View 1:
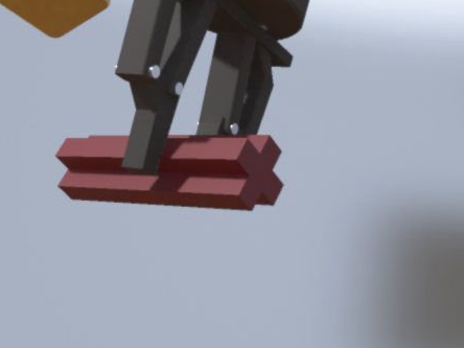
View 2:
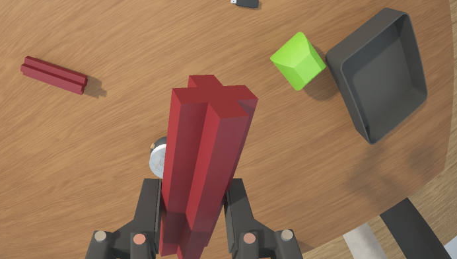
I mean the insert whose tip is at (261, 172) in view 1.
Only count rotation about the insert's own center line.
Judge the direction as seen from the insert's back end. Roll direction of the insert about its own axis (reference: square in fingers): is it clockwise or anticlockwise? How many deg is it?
18.3° anticlockwise
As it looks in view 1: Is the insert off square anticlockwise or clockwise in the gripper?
Clockwise
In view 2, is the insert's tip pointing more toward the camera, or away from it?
Away
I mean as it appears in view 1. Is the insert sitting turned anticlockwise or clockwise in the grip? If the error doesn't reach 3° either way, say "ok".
Clockwise
